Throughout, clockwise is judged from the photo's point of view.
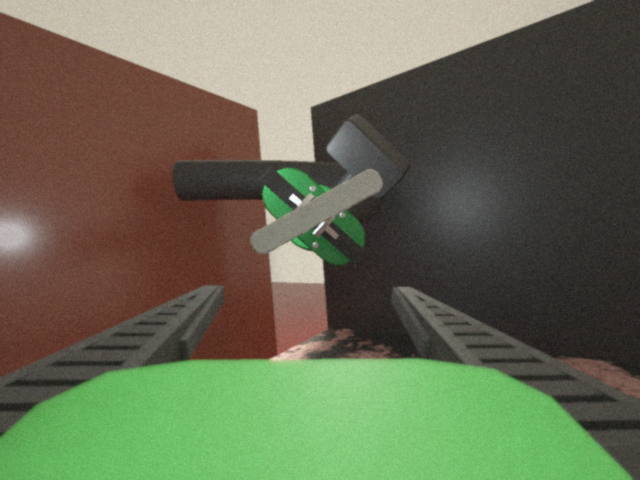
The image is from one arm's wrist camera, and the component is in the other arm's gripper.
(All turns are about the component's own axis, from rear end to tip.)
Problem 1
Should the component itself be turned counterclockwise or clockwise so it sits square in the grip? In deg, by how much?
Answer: 19° counterclockwise
